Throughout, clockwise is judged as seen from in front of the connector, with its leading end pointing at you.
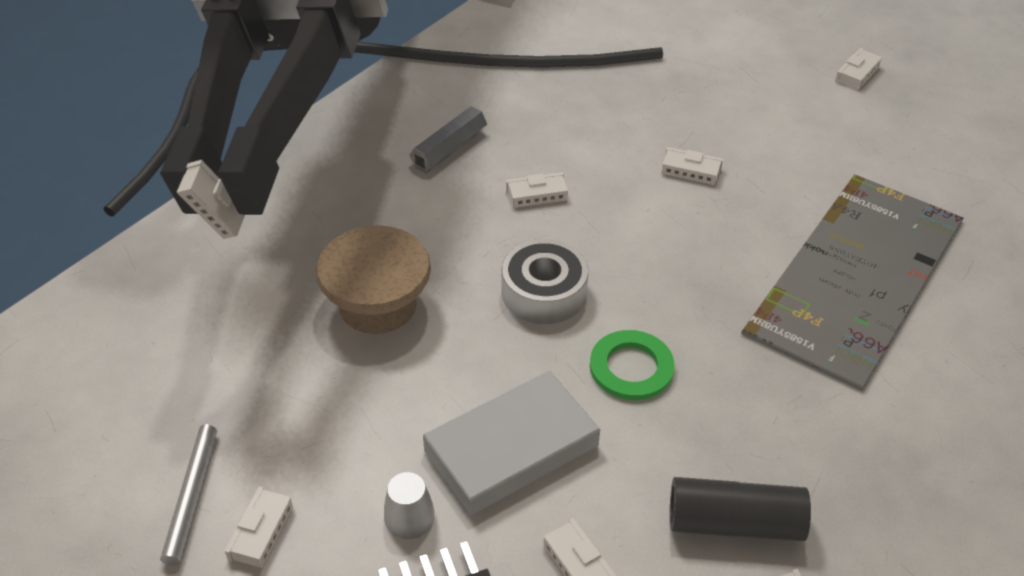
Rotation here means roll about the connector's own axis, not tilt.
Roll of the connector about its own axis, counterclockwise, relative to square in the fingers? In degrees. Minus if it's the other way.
18
